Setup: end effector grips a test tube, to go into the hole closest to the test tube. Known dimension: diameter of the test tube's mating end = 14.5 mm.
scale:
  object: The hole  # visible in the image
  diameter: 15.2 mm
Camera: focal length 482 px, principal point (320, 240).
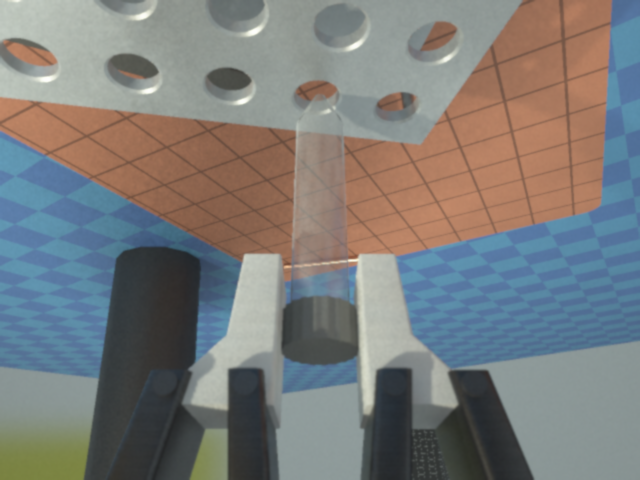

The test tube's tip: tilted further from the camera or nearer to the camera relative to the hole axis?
Further
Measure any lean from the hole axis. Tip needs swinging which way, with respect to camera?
Toward the camera.
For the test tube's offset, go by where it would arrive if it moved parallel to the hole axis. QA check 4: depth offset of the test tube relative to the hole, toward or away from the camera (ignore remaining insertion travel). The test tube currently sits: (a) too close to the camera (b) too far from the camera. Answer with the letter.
a
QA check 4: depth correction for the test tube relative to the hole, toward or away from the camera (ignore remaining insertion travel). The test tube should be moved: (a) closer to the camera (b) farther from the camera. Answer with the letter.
b
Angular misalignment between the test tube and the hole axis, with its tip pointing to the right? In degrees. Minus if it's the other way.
2.5
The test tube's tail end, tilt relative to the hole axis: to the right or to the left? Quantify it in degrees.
Left, 2.5 degrees
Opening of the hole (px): (316, 98)
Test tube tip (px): (319, 98)
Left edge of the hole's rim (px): (294, 100)
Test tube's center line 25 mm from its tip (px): (319, 155)
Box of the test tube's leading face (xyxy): [314, 94, 325, 102]
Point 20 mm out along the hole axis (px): (319, 148)
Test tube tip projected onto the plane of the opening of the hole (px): (319, 93)
